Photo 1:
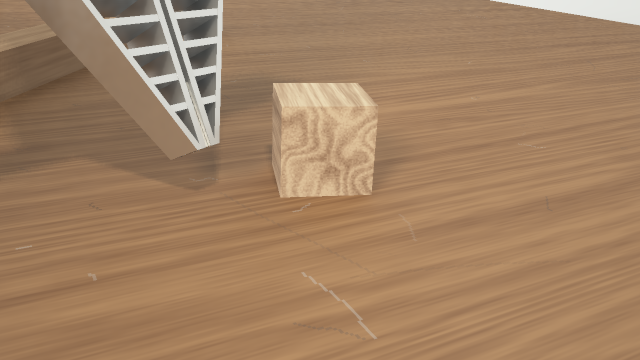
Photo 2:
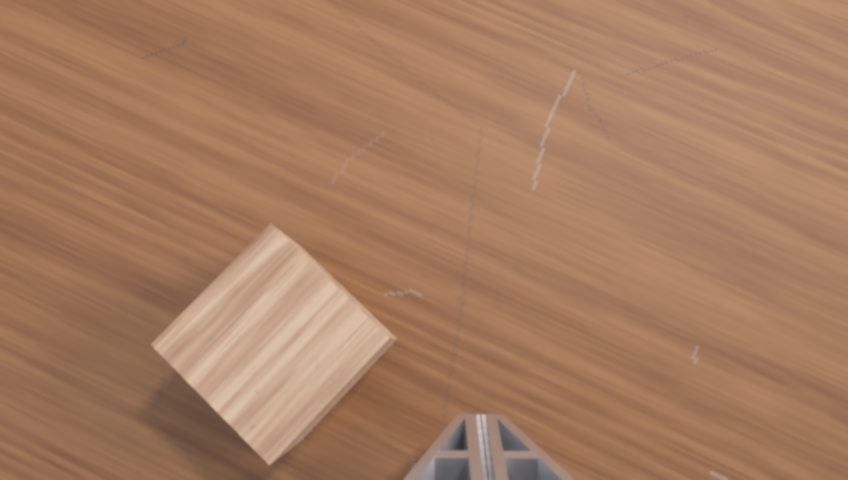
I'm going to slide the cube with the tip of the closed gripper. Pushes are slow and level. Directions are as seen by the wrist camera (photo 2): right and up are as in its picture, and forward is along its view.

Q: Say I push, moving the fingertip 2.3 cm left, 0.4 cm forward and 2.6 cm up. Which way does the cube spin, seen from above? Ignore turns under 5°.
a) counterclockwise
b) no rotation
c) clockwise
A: a

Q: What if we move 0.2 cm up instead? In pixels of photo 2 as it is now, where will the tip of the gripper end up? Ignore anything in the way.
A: (479, 434)
